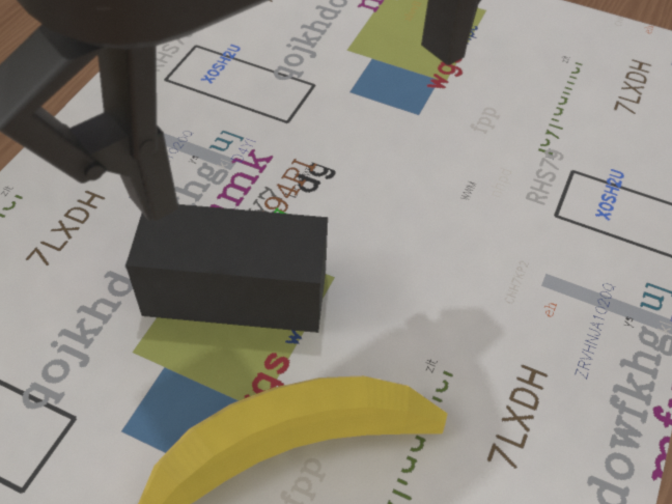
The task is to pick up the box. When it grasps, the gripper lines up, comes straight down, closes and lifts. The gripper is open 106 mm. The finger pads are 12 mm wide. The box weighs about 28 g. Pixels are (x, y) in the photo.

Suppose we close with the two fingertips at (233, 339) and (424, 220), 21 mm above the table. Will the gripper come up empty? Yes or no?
Yes
